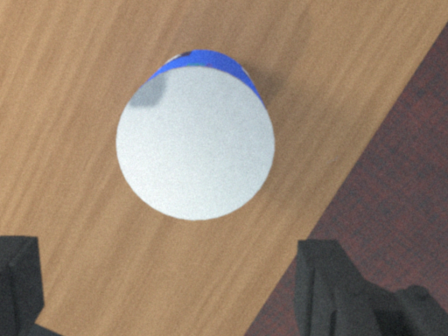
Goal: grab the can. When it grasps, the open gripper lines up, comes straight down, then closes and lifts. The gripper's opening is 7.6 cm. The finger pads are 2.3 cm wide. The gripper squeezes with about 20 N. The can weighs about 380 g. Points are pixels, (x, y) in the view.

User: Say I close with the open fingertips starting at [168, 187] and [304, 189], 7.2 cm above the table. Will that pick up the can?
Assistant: No.
